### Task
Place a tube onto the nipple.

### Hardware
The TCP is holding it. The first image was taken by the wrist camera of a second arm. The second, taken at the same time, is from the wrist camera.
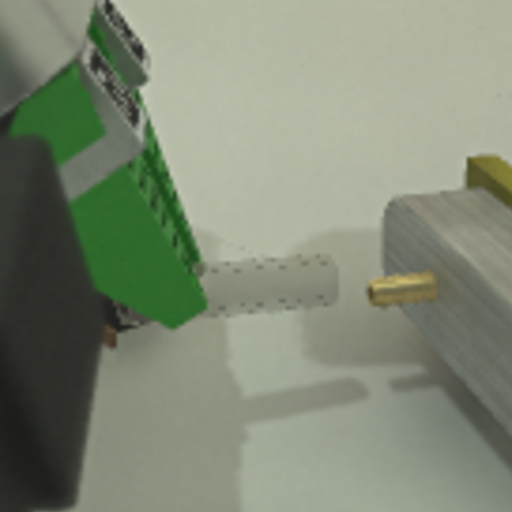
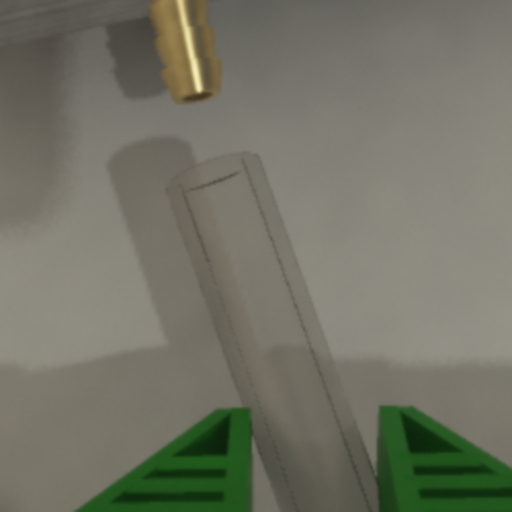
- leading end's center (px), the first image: (328,279)
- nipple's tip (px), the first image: (370,293)
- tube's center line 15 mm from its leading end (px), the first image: (251,286)
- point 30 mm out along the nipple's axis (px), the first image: (210,314)
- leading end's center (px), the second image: (211,172)
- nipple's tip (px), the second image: (197,97)
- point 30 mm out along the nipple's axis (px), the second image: (264,400)
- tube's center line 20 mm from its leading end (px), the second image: (283,372)
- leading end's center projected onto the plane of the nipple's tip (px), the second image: (193,88)
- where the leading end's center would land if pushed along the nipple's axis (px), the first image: (370,274)

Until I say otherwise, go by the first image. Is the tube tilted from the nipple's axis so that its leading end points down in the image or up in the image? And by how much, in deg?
1.6 deg down

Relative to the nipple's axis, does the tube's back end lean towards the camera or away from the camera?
towards

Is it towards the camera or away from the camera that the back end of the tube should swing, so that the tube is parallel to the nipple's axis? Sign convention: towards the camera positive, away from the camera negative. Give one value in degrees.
-9.0

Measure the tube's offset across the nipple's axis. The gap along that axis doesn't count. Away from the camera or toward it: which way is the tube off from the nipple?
toward

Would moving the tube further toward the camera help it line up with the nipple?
No

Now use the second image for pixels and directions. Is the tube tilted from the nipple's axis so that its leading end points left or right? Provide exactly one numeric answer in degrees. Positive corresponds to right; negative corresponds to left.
-7.4
